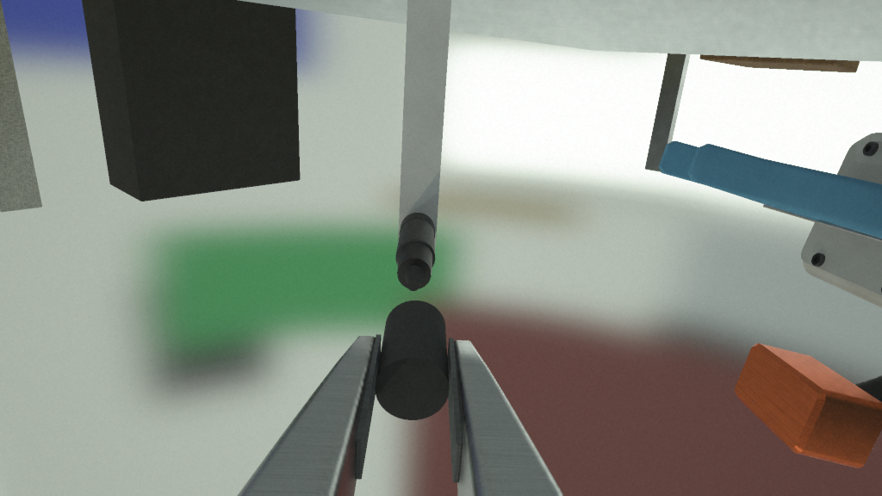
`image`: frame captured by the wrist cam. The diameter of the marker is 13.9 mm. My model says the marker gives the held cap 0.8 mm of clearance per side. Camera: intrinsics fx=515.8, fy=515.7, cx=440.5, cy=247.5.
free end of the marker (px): x=413, y=285
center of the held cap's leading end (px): x=415, y=327
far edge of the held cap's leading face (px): x=413, y=352
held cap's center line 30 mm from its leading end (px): x=412, y=387
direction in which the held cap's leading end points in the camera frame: [-0.02, -0.34, 0.94]
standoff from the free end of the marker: 28 mm
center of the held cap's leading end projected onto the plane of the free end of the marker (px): x=417, y=288
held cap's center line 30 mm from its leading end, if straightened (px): x=412, y=386
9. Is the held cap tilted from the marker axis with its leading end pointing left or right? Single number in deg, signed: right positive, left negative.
0
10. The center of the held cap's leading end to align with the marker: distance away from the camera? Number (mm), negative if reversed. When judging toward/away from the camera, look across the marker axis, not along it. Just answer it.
-1
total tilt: 0°
